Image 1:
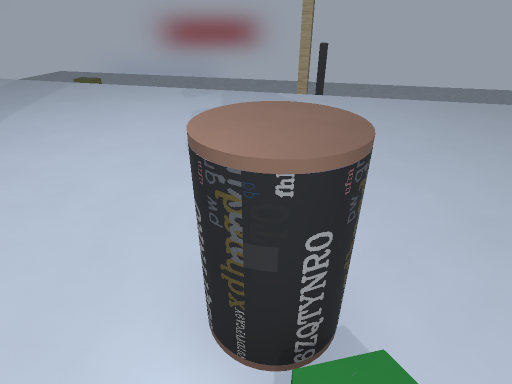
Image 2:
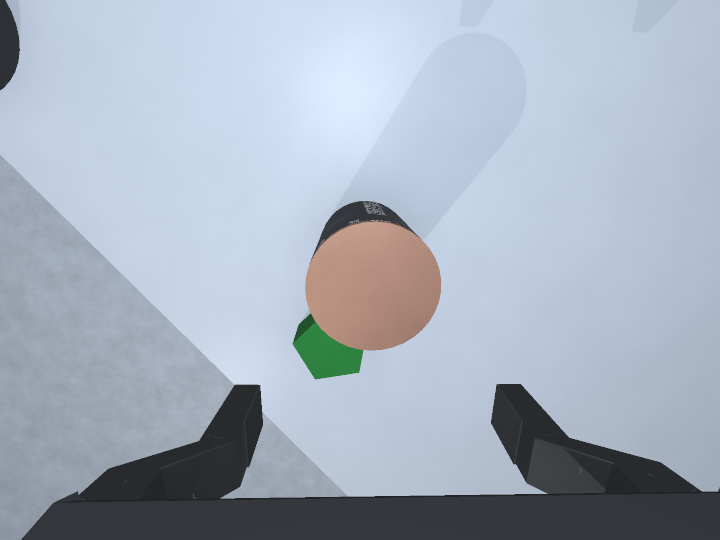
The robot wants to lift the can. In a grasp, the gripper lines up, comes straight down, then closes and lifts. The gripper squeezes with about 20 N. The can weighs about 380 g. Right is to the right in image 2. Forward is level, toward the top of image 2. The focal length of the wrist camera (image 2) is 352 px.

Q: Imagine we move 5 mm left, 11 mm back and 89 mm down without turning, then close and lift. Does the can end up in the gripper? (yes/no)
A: no

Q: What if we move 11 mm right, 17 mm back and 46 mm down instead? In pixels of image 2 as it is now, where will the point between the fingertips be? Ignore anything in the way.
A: [391, 374]

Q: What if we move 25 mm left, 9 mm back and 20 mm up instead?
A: [309, 468]

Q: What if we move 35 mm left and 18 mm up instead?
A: [279, 441]

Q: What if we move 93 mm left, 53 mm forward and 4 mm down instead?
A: [109, 270]
